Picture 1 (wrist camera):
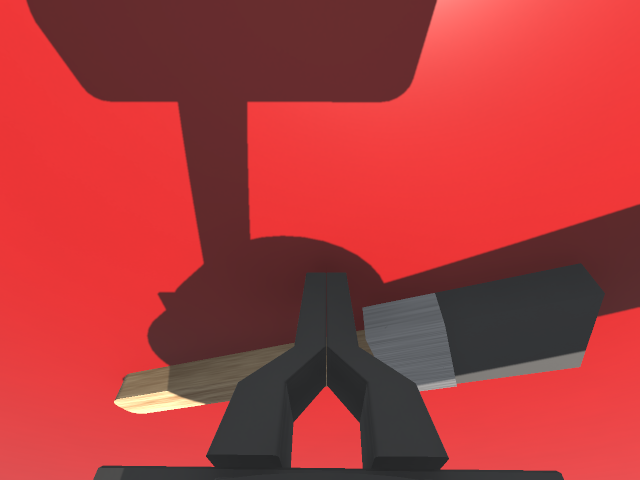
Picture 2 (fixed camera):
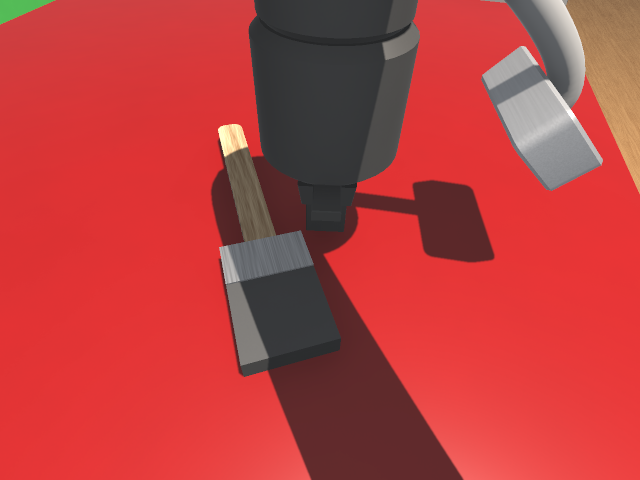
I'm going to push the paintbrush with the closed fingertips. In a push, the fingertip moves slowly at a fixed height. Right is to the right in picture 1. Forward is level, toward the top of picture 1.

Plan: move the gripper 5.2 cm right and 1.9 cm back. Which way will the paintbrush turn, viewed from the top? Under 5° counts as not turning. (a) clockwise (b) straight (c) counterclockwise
a
